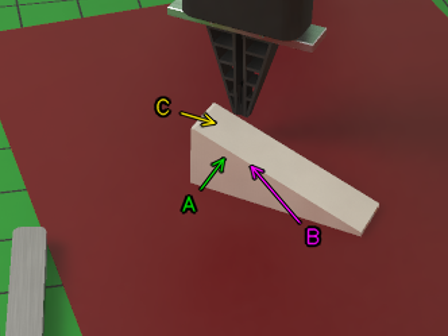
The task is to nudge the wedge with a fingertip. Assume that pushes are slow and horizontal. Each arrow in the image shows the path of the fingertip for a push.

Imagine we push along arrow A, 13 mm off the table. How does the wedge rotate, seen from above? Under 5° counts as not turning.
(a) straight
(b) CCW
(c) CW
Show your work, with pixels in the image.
The push goes from (200, 189) to (223, 159).
In the image, it goes mostly up.
The center of mass is at (260, 169).
The push's line passes left of the center of mass.
Pushing up, left of the center of mass, turns it clockwise.
Answer: c
